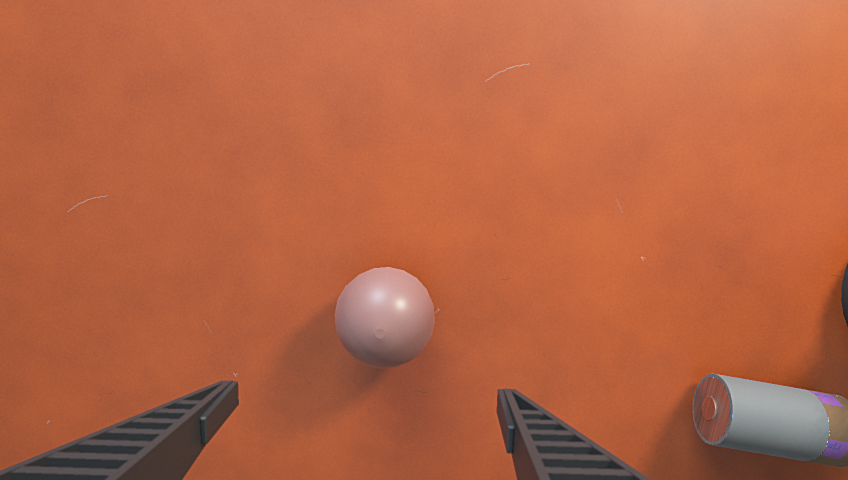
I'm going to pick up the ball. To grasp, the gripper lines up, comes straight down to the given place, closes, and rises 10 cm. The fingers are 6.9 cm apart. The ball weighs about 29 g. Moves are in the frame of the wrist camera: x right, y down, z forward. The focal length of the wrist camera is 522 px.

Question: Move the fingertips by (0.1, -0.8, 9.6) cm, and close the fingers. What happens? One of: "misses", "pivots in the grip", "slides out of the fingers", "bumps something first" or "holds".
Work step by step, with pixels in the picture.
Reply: Open fingertips: (315, 313) and (468, 317)
Their height above the table: 2.6 cm
Way in: clear.
The fingers overlap it by 1.9 cm from their tips.
Width at the pads: 4.4 cm
Once gripped, the pads press on it about 10° from head-on.
Weight: about 29 g
Center of mass: (385, 317), 0.2 cm horizontally from the middle of where it's gripped
The pads can hold that.
Answer: holds

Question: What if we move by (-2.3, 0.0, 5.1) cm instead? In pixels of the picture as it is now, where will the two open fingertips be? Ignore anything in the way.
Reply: (225, 351) and (413, 356)

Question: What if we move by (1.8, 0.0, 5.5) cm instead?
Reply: (338, 349) and (523, 354)

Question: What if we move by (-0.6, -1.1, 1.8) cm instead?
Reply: (240, 338) and (468, 344)
